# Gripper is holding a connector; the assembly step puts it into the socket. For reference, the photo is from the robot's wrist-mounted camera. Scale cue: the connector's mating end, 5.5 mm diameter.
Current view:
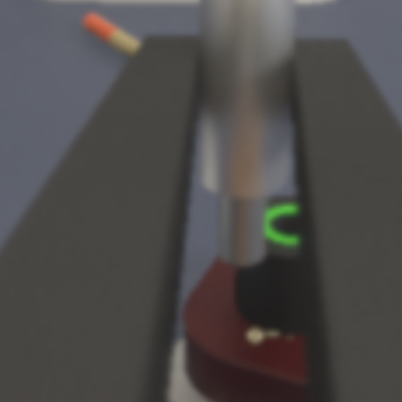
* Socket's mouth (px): [292, 224]
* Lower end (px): [241, 257]
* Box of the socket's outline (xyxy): [268, 212, 316, 238]
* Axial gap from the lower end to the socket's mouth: 2.4 mm
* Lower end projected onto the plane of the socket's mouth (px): [241, 274]
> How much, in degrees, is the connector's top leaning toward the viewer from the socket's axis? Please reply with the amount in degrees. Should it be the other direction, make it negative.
0
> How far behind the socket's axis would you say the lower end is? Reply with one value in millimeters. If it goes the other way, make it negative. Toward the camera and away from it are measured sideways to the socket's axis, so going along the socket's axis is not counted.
-11.1
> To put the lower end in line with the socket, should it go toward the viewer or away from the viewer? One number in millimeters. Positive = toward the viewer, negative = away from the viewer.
-11.1
